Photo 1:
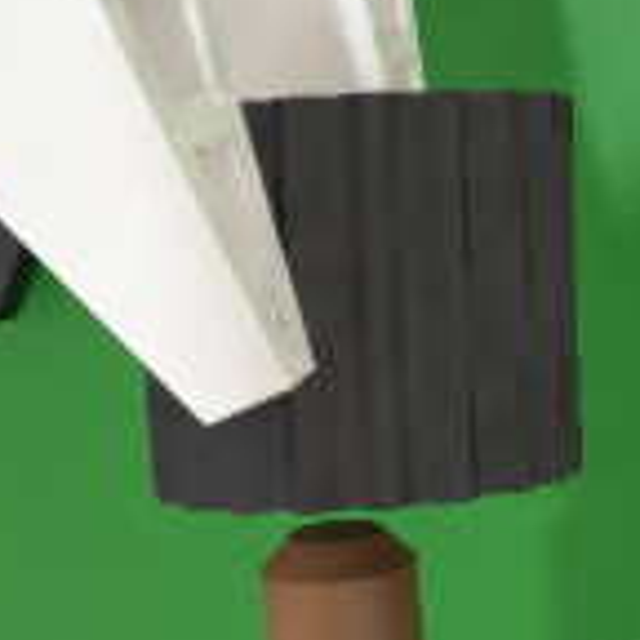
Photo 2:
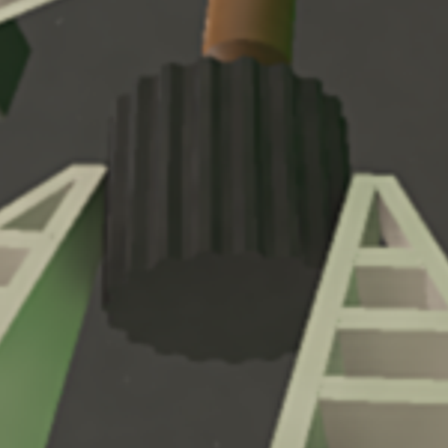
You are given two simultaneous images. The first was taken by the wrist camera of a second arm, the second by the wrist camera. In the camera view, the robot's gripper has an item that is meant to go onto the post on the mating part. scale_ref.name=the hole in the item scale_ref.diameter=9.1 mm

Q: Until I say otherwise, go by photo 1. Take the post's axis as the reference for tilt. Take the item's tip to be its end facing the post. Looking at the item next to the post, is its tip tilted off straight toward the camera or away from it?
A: Its tip is tilted off toward the camera.
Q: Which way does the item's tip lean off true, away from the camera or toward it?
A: Toward
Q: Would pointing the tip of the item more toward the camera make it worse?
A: Yes
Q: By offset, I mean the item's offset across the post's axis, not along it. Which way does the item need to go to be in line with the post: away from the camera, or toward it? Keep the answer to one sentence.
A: It needs to go away from the camera.
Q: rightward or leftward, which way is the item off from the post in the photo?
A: rightward
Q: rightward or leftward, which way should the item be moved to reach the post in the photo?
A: leftward
